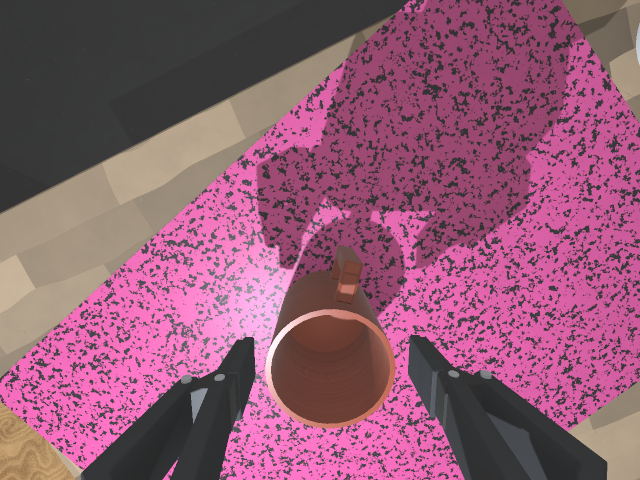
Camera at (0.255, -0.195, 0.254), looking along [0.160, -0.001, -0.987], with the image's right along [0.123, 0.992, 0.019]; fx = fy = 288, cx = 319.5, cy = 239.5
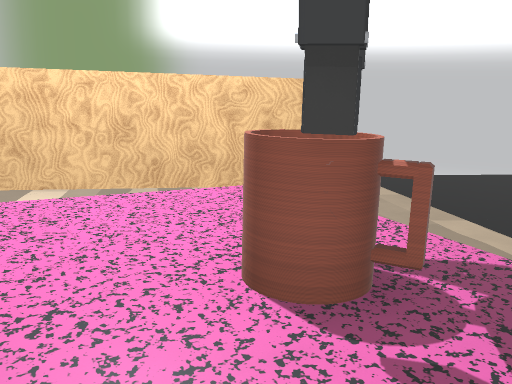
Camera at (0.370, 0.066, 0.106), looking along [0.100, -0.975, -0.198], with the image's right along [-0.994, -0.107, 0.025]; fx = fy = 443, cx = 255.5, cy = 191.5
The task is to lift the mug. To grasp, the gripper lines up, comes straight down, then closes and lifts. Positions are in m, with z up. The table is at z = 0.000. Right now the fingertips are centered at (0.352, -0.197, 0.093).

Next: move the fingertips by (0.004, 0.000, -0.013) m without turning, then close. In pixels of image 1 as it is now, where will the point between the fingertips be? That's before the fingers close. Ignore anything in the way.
(331, 350)

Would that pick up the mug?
Yes.

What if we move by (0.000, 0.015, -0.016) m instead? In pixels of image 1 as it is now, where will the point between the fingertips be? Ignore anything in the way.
(353, 339)

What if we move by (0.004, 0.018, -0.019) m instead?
(357, 342)

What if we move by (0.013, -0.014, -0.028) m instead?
(312, 352)

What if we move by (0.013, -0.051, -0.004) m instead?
(253, 380)

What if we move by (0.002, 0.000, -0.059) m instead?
(327, 317)

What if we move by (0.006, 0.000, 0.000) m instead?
(333, 365)

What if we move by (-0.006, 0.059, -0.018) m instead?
(418, 321)
